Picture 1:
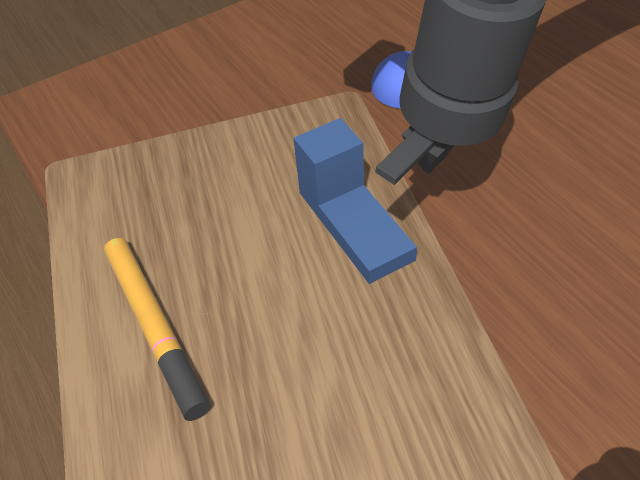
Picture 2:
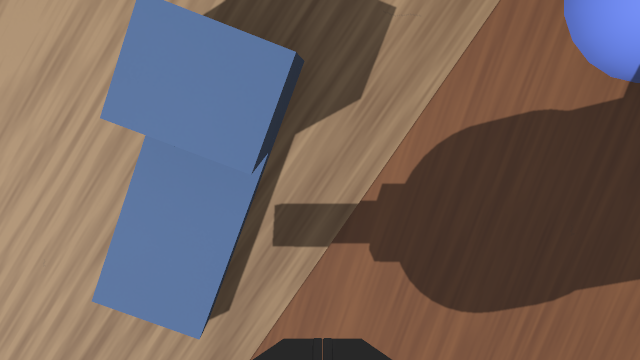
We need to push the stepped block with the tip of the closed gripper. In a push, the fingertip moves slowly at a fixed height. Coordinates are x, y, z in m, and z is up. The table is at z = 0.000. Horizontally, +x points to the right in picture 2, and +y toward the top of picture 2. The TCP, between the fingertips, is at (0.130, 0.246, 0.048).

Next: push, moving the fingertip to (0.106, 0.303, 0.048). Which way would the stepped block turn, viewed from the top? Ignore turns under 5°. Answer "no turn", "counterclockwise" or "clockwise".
counterclockwise

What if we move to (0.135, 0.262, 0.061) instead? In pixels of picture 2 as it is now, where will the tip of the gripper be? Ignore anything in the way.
(347, 306)

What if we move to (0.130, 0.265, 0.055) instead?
(322, 287)

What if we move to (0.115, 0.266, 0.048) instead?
(261, 271)
